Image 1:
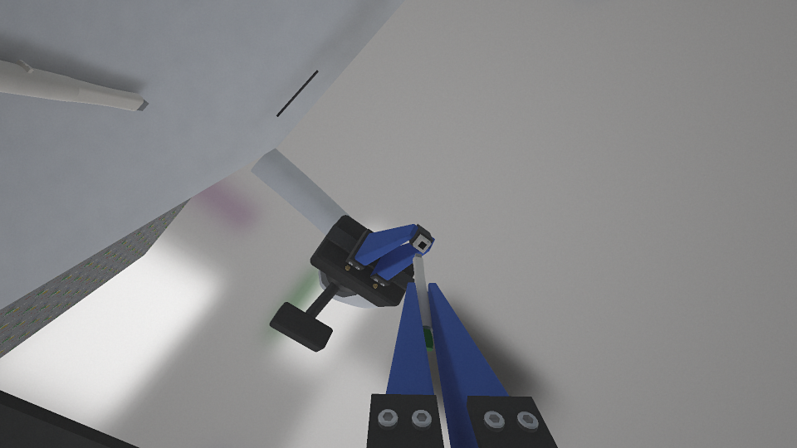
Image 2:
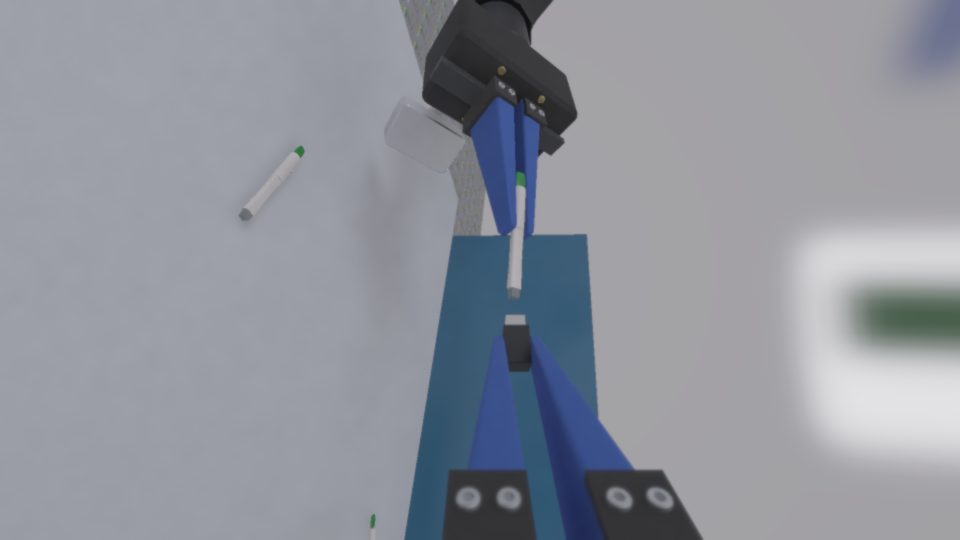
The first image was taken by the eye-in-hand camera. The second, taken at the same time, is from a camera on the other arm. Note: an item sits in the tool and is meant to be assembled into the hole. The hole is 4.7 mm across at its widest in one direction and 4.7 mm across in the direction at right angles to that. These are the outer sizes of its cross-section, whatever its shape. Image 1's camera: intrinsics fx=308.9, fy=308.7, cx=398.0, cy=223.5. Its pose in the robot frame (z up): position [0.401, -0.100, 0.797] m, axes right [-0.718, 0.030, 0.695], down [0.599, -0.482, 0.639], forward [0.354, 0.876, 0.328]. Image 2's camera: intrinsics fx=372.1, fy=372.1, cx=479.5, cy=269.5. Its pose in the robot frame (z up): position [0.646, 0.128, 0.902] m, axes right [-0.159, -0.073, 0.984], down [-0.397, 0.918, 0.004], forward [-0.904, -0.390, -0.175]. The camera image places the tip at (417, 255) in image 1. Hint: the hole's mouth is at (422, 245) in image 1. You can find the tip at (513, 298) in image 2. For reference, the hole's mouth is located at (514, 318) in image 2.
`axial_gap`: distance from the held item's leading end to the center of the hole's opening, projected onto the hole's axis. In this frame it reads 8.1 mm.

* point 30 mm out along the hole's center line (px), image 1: (427, 263)
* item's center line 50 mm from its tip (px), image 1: (423, 309)
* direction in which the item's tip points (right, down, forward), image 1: [0.00, -0.46, 0.89]
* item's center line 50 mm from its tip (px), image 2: (518, 211)
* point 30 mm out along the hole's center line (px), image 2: (511, 267)
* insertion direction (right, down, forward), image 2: [0.00, 0.82, -0.57]
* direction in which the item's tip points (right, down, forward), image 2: [-0.09, 0.90, -0.42]
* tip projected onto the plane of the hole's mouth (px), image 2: (514, 313)
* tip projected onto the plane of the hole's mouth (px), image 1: (416, 251)
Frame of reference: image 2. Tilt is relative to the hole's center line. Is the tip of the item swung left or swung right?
It's swung left.
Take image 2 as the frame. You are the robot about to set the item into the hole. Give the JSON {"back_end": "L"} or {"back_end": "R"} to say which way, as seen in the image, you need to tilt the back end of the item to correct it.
{"back_end": "L"}
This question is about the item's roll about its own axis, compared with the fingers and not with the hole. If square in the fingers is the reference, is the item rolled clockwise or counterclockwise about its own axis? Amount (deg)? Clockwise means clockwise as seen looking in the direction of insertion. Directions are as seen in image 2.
Unclear from this view: probably between 28.0° clockwise and 12.0° counterclockwise. A closer look or another angle would help.
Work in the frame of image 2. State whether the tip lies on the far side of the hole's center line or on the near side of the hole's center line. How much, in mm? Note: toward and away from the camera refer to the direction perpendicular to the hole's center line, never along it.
near side, 5.8 mm
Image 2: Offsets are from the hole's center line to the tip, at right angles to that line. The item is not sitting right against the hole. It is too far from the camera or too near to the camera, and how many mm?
Too near to the camera, by 5.8 mm.
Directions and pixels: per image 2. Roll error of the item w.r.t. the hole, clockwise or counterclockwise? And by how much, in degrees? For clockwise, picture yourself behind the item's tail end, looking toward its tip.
Unclear from this view: probably between 0.0° and 40.0° counterclockwise. I'd look again from closer, or from another side.
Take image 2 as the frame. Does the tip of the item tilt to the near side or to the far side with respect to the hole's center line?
far side
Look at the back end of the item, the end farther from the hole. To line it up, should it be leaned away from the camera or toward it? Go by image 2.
Away
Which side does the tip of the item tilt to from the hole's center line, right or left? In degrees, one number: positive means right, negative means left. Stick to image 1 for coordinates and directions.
4.5
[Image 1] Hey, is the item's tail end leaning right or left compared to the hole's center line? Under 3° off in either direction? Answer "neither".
left
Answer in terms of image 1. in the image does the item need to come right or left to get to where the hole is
right
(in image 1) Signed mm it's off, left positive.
4.9 mm
